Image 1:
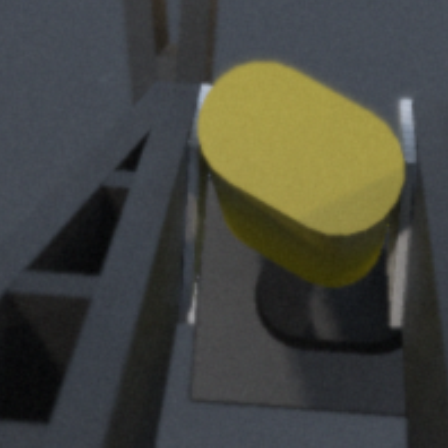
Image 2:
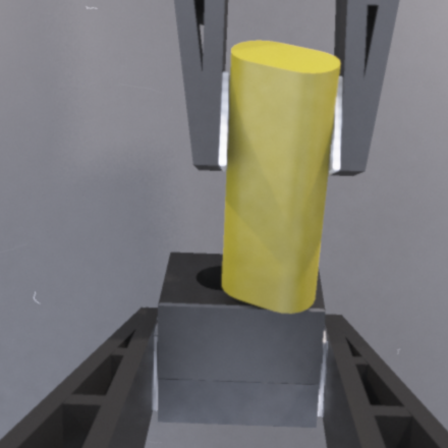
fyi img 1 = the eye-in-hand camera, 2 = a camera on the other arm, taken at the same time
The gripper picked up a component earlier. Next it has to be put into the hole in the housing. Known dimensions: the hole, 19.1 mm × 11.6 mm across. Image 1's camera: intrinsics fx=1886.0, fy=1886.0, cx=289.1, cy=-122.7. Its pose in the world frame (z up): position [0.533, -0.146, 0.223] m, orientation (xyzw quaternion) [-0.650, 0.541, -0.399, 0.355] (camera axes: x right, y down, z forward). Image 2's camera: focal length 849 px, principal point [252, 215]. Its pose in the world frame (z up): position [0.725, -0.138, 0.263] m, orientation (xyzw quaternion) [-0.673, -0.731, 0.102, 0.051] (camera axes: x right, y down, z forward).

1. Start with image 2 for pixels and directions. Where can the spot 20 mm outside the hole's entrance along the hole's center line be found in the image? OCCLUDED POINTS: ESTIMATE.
[246, 185]
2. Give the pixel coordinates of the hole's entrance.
[242, 278]
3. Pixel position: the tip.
[267, 289]
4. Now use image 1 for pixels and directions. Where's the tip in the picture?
[301, 218]
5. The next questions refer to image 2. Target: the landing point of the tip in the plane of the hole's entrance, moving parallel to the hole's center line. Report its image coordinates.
[267, 298]
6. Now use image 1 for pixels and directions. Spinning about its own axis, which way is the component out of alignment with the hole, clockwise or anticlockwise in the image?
It's out clockwise.
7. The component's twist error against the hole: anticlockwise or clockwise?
The twist error is clockwise.
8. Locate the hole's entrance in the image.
[340, 298]
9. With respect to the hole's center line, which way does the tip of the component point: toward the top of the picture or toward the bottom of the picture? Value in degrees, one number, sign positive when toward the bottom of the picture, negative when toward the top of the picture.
+8.8
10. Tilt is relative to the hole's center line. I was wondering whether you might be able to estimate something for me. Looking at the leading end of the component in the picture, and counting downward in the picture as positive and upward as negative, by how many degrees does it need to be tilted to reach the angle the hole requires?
-8.8°
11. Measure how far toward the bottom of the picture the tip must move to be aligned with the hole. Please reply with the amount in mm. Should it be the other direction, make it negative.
+8.8
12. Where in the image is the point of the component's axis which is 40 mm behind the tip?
[300, 160]
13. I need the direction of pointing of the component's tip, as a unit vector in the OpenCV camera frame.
[0.01, 0.30, 0.95]
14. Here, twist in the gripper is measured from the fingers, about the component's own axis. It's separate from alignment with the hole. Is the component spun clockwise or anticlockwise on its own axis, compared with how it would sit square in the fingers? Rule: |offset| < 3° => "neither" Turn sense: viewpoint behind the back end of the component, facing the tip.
Clockwise
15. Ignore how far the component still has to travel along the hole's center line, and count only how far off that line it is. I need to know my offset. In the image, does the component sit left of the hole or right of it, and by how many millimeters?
Left of it, 4.3 mm
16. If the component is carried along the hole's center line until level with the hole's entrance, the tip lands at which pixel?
[301, 217]
